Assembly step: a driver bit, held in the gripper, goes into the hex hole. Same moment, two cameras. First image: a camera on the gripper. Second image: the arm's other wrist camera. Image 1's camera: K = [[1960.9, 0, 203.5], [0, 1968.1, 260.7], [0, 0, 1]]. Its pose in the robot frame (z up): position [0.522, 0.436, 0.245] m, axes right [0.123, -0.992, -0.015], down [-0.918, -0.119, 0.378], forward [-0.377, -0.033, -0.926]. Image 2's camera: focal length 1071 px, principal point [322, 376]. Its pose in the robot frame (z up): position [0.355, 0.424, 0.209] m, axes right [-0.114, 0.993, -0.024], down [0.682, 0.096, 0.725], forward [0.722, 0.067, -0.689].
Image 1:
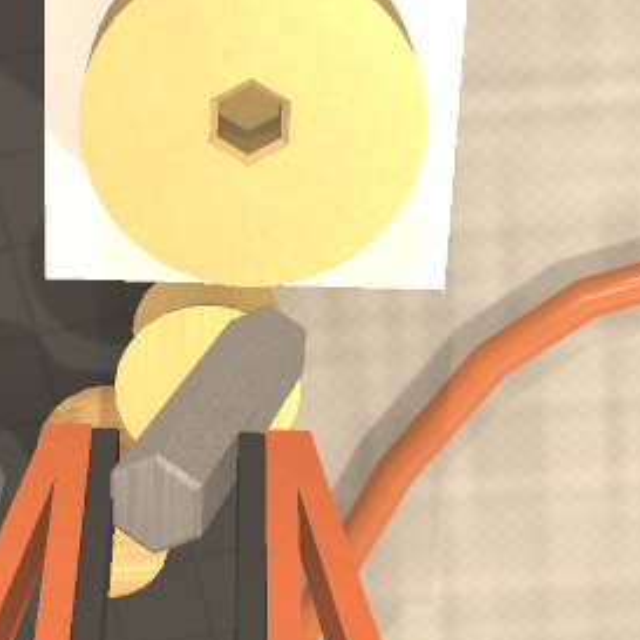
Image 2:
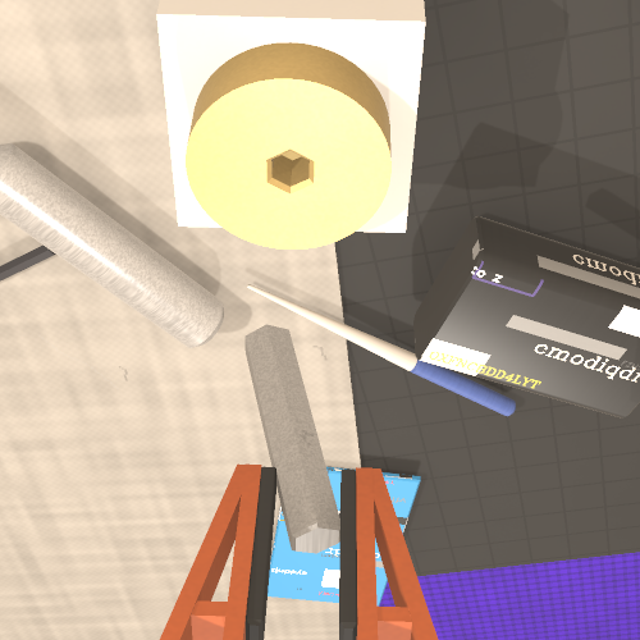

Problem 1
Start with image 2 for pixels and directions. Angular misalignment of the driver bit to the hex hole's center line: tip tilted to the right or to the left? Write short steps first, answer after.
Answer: Tip at [266, 339]
30 mm back along its center line: [313, 525]
If it were straight, that would be at [251, 517]
The difference has a component of 62.8 px to the right
At about 8.4 px/mm, that's 62.8 / 8.4 = 7.5 mm
Its back end leans asin(7.5 / 30) = 14° that way, so its tip points to the left
Answer: left
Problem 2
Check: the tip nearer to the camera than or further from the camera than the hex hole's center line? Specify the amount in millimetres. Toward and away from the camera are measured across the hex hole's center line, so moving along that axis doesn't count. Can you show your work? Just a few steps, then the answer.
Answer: Image 2: tip at [266, 339], hex hole at [290, 171]
Image 1: tip at [268, 344], hex hole at [249, 122]
Let g be the gap along the axis, d the offset away from image 2's camera, and s the offset to the right in image 2
s ≈ -1.6 mm
In image 2 it looks 22.7 mm out along the axis: 0.58 g + 0.81 d + 0.01 s = 22.7
In image 1 it looks 17.4 mm out along the axis: 0.31 g - 0.94 d - 0.12 s = 17.4
Solving: g = 44.3 mm, d = -3.7 mm
Answer: nearer, 3.7 mm
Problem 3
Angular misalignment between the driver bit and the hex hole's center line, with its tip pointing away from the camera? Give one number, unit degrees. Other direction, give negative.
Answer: -4
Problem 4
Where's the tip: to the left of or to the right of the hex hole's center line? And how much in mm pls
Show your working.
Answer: Tip at [266, 339], hex hole at [290, 171]
Gap along the axis ≈ 44.0 mm
Pushed straight in, it lands at [282, 152]
Its miss has a component of 9.4 px to the left
Scale that way ≈ 6.01 px/mm
Offset = 9.4 / 6.01 = 1.6 mm
Answer: left, 1.6 mm
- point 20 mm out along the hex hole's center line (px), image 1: [251, 193]
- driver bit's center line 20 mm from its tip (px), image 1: [203, 436]
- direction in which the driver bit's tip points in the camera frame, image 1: [0.26, -0.28, 0.93]
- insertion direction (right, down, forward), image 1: [0.01, -0.38, 0.93]
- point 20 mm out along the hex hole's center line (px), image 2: [284, 248]
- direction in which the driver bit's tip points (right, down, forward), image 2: [-0.22, -0.77, 0.60]
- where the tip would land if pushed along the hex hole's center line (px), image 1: [261, 159]
